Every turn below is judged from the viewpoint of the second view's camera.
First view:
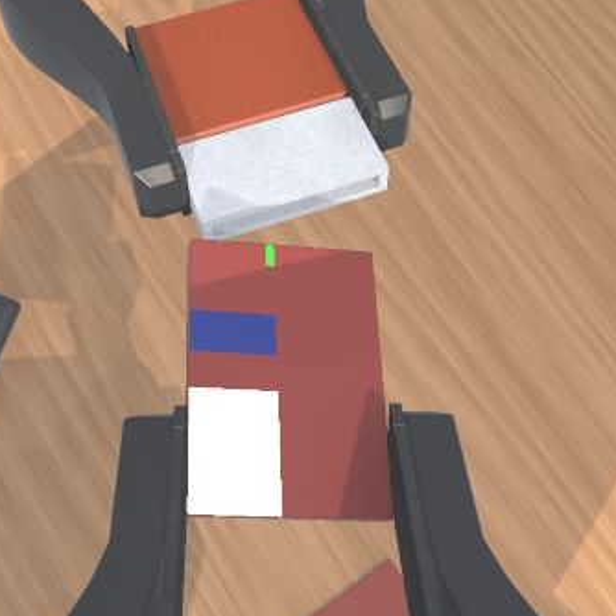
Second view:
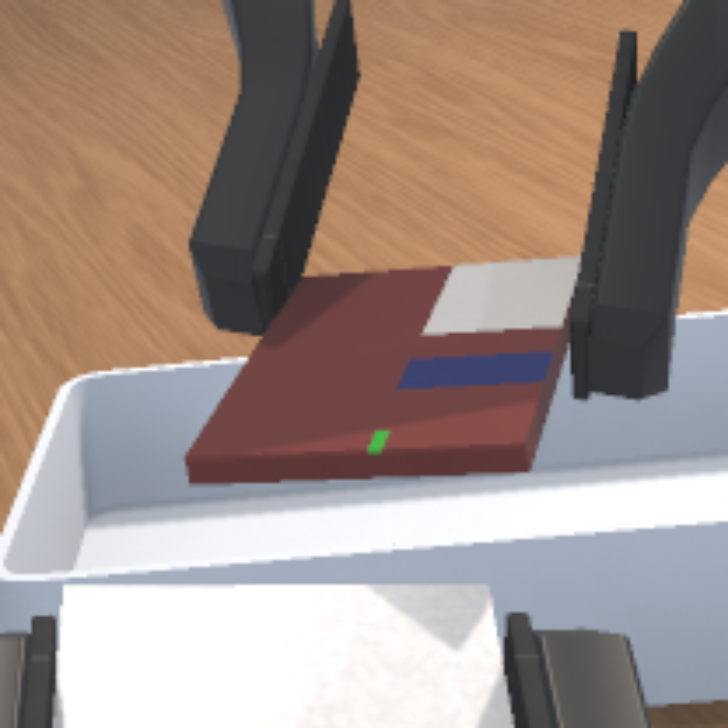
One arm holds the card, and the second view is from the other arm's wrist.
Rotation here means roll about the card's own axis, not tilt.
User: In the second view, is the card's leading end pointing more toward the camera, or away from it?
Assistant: toward
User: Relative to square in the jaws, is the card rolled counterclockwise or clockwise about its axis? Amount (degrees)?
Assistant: 14 deg counterclockwise
